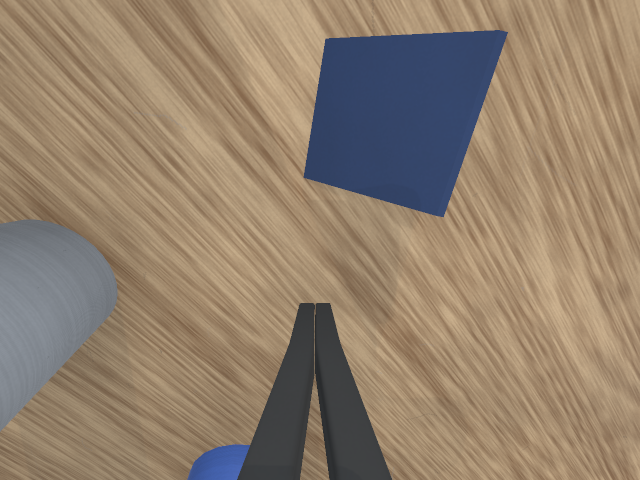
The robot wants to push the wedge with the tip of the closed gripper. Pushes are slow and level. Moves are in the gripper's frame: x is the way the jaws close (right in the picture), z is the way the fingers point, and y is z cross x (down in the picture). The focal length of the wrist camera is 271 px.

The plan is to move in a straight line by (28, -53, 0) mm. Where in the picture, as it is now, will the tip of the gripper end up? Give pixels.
(399, 183)

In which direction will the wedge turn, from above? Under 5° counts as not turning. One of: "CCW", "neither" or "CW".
CCW

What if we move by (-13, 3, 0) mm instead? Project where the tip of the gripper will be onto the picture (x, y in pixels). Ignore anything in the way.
(283, 325)
